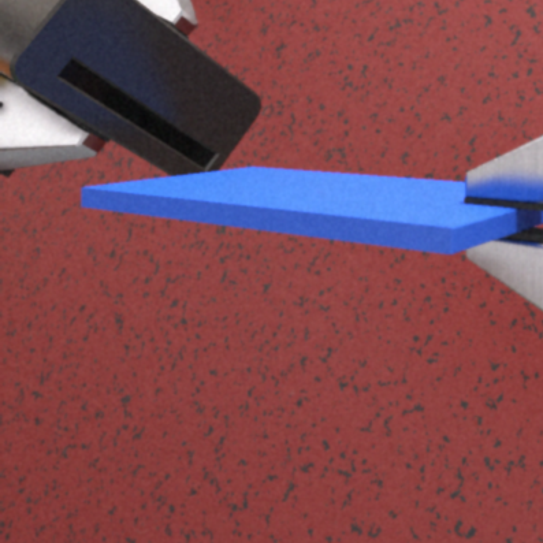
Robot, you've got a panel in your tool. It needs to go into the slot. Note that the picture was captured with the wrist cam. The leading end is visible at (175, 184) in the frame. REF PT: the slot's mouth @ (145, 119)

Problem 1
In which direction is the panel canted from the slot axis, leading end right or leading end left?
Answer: Left

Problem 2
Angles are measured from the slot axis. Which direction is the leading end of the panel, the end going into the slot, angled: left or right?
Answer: left

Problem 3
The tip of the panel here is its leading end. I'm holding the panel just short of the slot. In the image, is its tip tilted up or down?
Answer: Down

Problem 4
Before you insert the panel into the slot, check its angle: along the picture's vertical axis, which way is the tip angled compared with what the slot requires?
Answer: Down

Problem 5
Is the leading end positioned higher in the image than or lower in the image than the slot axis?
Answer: Lower

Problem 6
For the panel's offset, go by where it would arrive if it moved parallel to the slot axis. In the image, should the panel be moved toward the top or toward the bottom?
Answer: Top

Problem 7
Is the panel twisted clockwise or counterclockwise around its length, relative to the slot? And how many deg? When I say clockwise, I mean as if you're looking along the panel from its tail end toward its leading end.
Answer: Counterclockwise, 32°

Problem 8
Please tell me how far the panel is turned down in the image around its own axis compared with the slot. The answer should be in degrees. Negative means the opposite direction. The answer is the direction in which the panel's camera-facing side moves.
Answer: +32

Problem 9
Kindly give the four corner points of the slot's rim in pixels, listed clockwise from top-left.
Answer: (73, 59), (216, 154), (205, 169), (59, 76)

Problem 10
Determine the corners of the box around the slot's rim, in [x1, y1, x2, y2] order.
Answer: [59, 59, 216, 169]

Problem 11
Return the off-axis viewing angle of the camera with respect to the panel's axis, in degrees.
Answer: 38°

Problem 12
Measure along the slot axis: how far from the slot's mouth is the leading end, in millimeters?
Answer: 25.0 mm

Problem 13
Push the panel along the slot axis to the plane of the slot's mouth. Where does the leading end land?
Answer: (129, 152)
